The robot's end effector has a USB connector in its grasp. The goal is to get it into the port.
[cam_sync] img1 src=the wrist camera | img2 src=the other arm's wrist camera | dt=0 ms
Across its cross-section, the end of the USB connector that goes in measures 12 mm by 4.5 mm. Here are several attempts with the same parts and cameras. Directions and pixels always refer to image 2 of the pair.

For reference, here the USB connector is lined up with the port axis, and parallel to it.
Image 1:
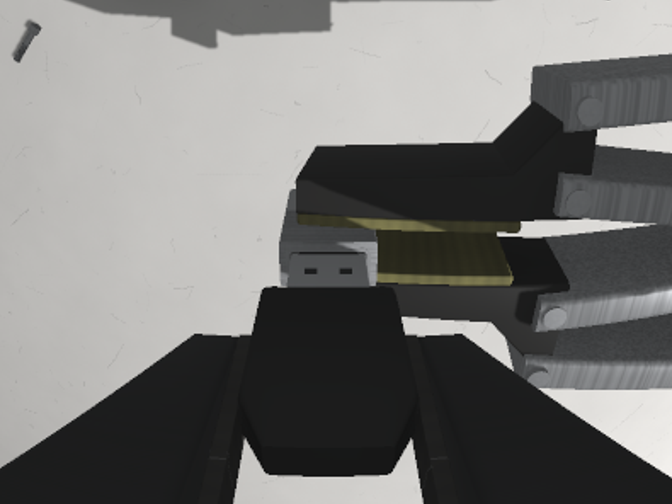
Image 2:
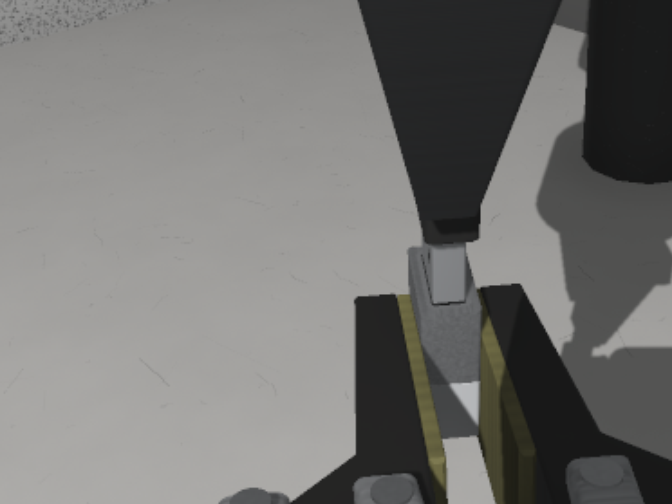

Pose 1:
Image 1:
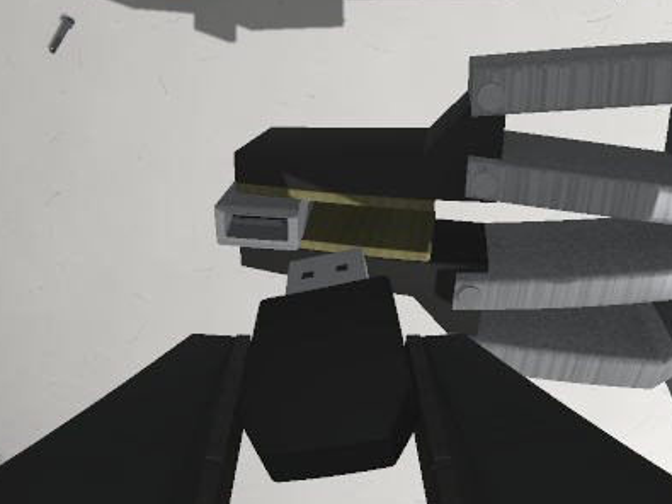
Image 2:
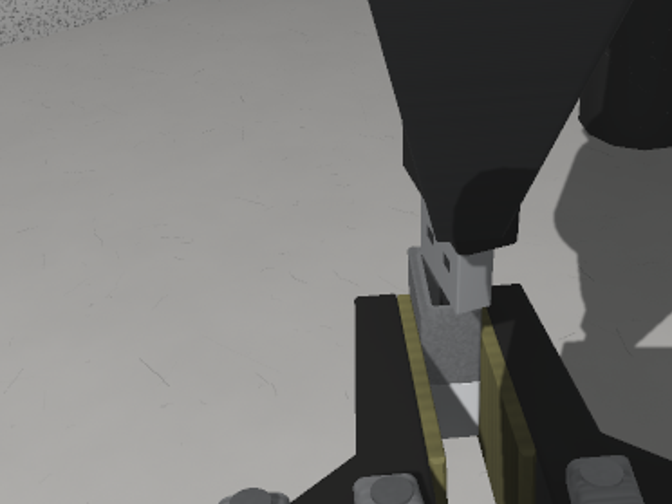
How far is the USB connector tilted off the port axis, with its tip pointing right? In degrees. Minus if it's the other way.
-1
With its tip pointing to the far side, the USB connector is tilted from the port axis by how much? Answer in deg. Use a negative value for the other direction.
6
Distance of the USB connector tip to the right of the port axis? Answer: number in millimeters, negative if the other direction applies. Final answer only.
1.5
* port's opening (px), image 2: (443, 277)

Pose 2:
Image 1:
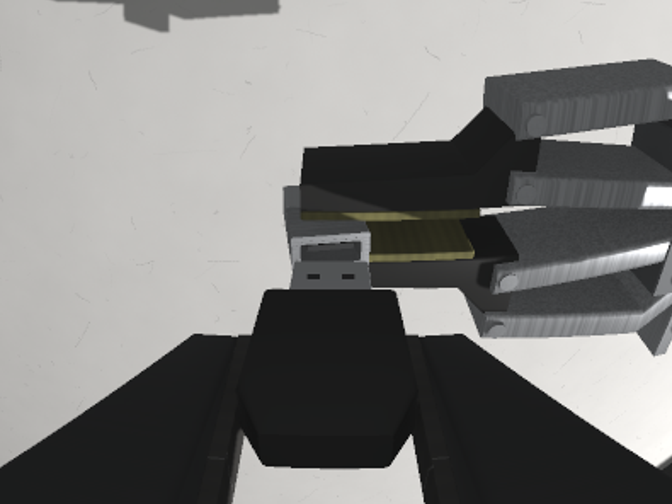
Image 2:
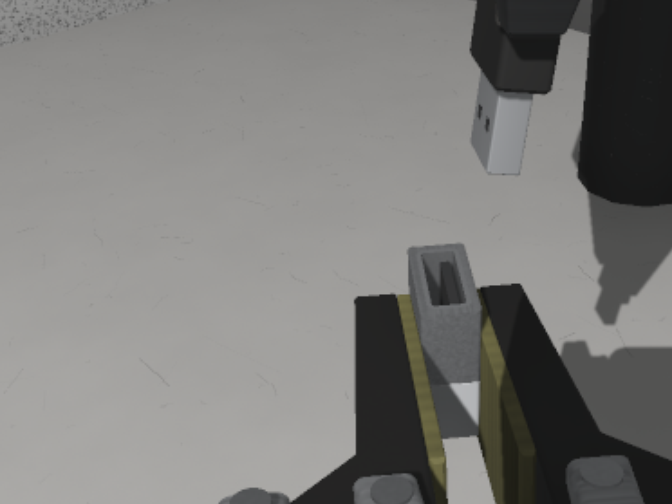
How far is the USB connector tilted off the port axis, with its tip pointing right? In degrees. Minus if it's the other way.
-7
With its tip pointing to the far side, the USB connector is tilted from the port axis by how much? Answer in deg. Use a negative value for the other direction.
-11
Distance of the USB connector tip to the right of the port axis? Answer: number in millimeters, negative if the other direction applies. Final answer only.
6.8
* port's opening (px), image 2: (443, 277)

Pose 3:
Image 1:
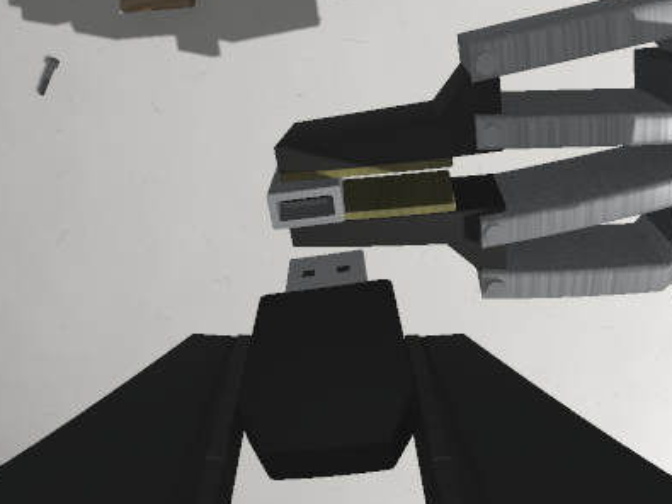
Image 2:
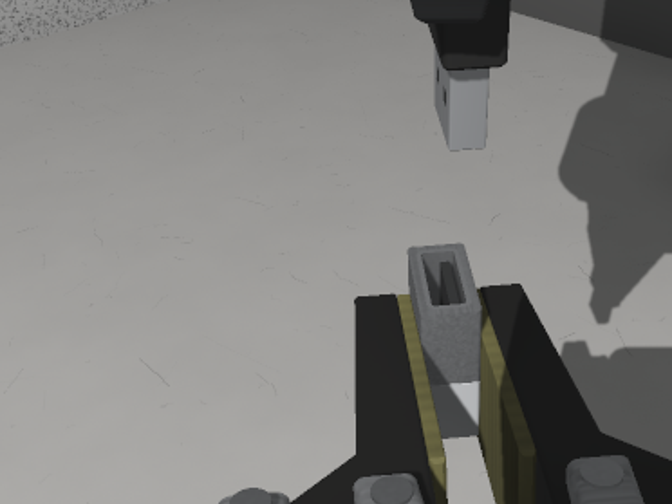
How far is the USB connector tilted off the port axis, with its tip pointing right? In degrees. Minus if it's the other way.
-1
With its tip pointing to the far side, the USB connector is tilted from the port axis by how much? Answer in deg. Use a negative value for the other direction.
1
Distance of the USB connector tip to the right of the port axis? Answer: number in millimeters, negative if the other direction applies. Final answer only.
2.1
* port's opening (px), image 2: (443, 277)

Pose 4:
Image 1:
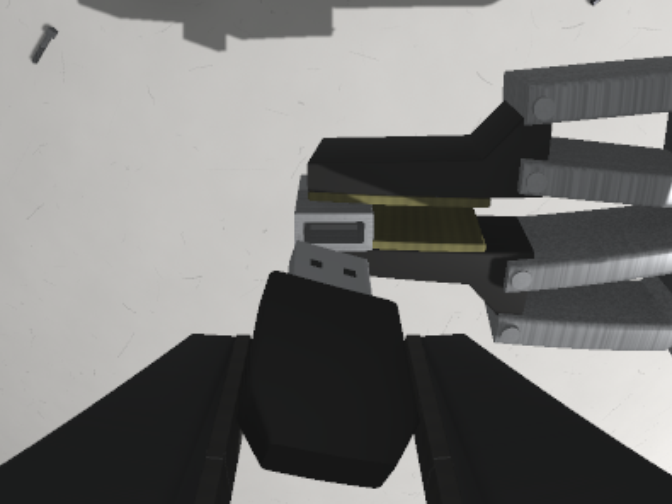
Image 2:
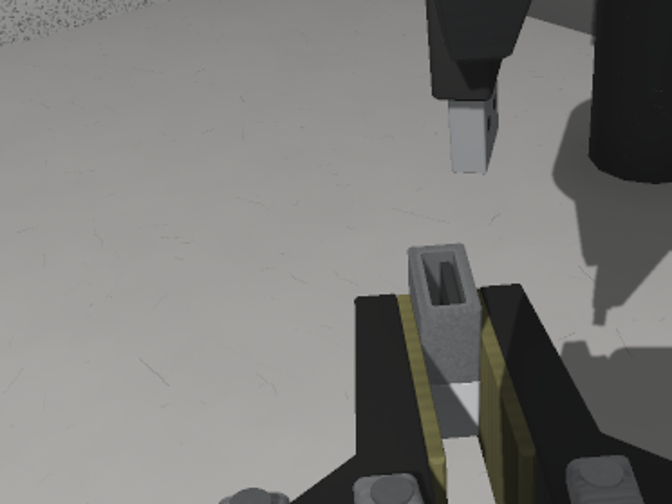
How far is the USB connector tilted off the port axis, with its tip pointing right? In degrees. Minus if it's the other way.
3
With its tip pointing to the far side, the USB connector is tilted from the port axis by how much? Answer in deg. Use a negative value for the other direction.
0
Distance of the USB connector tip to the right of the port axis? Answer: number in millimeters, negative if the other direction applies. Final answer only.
4.4
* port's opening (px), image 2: (443, 277)
